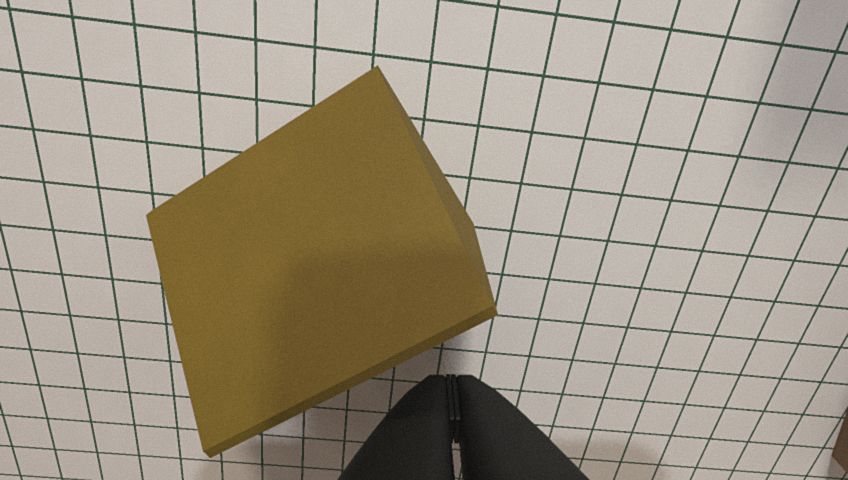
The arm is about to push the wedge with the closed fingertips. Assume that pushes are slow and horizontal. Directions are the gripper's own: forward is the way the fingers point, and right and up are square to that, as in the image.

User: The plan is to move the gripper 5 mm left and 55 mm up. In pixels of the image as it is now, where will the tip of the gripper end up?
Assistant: (434, 171)

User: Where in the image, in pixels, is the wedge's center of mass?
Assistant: (319, 262)

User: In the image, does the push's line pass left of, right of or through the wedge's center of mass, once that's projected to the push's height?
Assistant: Right of it

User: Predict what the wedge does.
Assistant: It slides, and turns counterclockwise by about 45° (seen from above).
